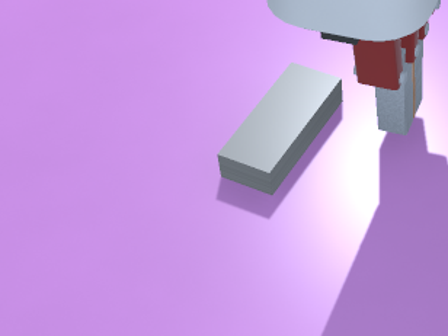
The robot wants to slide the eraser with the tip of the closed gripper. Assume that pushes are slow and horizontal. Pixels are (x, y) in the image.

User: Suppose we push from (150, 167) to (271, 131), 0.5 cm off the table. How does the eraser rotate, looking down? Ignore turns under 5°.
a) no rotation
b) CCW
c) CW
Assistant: b
